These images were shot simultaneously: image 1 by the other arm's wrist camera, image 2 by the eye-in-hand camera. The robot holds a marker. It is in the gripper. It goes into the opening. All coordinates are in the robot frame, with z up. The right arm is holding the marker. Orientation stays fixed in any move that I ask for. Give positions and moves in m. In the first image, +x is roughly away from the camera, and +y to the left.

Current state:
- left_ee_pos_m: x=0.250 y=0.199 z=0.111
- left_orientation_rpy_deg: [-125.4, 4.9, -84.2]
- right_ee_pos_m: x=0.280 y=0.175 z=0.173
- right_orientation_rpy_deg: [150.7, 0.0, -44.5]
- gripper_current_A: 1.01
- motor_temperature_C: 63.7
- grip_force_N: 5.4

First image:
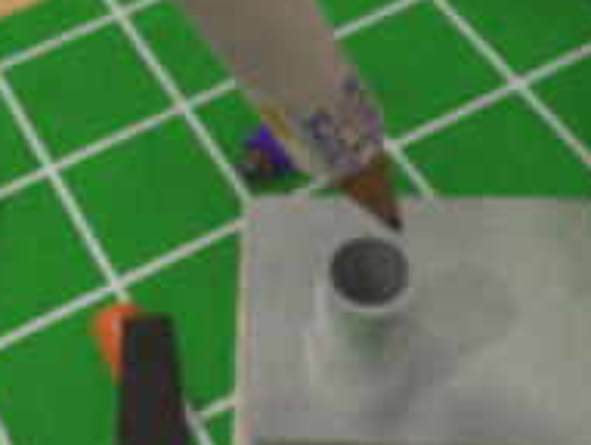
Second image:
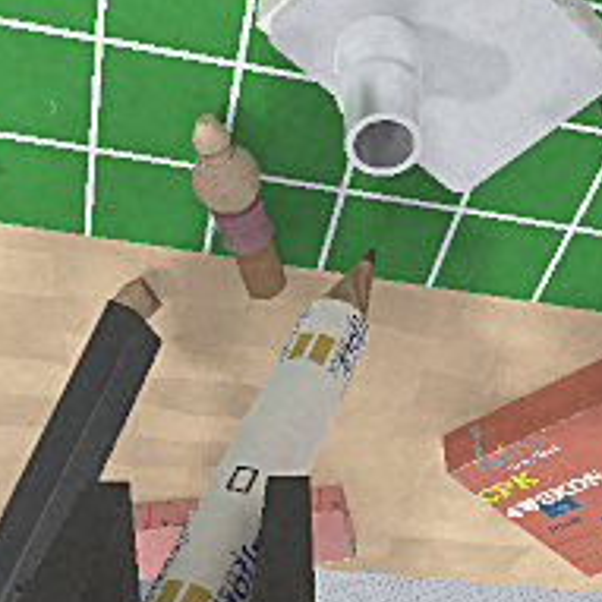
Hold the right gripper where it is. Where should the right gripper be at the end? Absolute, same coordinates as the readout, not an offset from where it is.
x=0.280 y=0.175 z=0.173
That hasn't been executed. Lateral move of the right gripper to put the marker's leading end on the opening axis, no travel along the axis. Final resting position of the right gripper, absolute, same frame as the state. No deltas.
x=0.288 y=0.178 z=0.173
